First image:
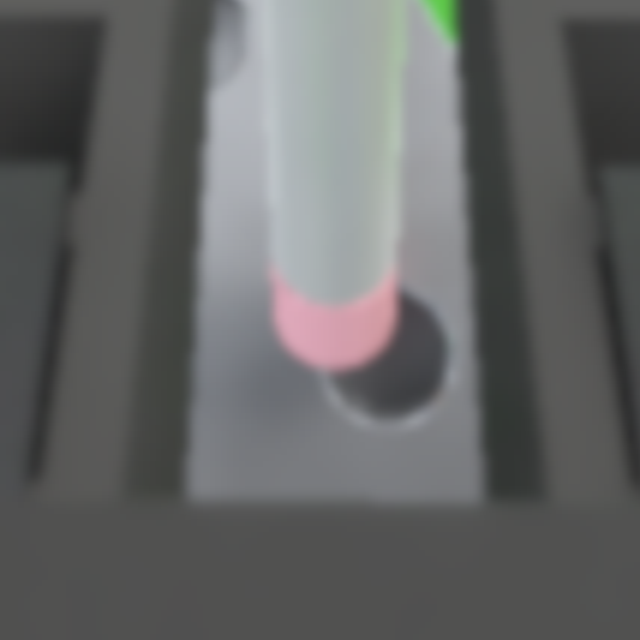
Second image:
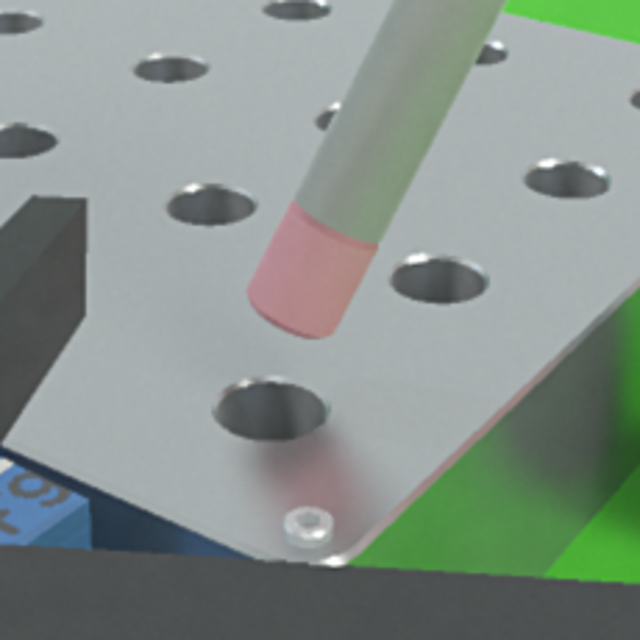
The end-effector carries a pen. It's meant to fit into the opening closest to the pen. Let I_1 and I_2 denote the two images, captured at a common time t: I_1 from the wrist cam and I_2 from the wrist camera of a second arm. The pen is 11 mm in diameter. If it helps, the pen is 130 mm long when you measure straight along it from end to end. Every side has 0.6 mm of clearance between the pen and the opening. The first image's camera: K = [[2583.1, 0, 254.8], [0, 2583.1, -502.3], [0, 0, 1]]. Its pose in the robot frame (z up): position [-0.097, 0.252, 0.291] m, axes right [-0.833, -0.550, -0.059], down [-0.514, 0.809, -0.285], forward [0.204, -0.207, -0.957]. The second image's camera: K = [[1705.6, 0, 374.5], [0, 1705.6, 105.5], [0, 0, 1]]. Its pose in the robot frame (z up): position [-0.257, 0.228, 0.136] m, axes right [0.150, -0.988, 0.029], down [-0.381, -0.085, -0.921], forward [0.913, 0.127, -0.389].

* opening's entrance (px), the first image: [387, 355]
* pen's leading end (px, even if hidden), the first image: [334, 315]
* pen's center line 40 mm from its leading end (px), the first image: [333, 91]
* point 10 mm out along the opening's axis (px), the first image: [386, 358]
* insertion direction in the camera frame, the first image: [0.06, 0.29, 0.96]
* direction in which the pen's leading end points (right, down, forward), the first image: [0.02, 0.69, 0.73]
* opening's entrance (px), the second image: [271, 407]
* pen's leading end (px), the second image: [286, 317]
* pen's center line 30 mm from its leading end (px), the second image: [407, 82]
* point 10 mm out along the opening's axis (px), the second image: [271, 328]
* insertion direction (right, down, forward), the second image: [-0.03, 0.92, 0.39]
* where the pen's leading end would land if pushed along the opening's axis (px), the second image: [286, 379]
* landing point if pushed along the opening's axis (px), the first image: [336, 314]
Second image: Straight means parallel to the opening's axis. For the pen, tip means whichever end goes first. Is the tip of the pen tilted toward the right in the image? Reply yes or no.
no
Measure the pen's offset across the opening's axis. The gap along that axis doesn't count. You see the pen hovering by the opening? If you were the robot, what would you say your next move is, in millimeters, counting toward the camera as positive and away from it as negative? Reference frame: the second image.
+5.8 mm
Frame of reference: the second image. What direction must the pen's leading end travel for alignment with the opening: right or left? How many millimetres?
left, 1.7 mm
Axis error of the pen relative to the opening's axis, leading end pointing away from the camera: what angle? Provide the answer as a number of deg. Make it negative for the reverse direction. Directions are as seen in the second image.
-9.1
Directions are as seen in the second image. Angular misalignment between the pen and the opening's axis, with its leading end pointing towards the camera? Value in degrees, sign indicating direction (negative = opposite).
9.1
